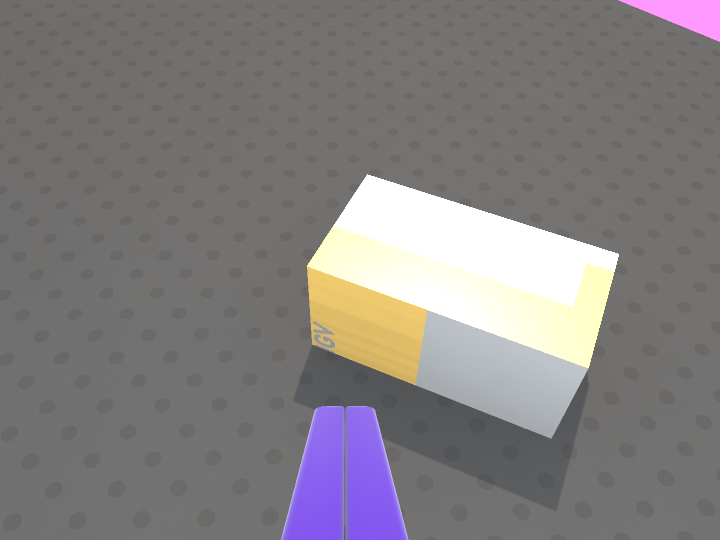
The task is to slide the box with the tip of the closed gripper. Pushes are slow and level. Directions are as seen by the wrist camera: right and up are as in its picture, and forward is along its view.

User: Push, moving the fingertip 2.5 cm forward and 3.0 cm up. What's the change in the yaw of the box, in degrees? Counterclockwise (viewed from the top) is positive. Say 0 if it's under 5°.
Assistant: -20

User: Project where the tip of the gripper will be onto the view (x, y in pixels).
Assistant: [345, 262]

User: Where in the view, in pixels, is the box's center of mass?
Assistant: [456, 302]
